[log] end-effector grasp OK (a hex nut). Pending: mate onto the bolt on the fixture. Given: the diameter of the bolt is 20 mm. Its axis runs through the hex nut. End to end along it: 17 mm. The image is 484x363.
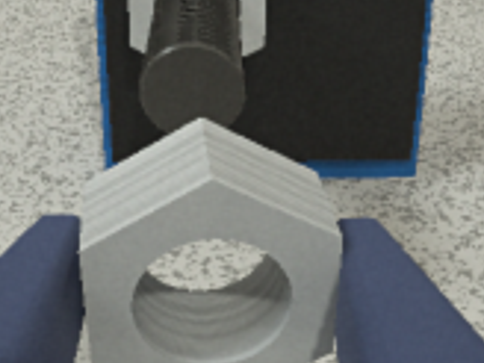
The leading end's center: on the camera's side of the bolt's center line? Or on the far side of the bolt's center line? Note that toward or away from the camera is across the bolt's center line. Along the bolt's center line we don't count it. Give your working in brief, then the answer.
Leading end at [202, 233], bolt at [192, 93]
Gap along the axis ≈ 39.5 mm
Pushed straight on, it lands at [204, 115]
Its miss has a component of 21.1 px away from the camera
Scale that way ≈ 4.99 px/mm
Offset = 21.1 / 4.99 = 4.2 mm
So: Far side
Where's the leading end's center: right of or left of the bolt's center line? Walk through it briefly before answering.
Leading end at [202, 233], bolt at [192, 93]
Gap along the axis ≈ 39.5 mm
Pushed straight on, it lands at [204, 115]
Its miss has a component of 13.4 px right
Scale that way ≈ 5.49 px/mm
Offset = 13.4 / 5.49 = 2.4 mm
So: Right
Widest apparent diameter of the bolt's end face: 100 px
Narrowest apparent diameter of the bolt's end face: 91 px
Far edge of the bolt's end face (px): [190, 138]
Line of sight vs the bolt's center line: 24°
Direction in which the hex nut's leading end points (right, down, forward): [-0.12, -0.40, 0.91]
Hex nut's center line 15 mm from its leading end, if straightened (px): [201, 297]
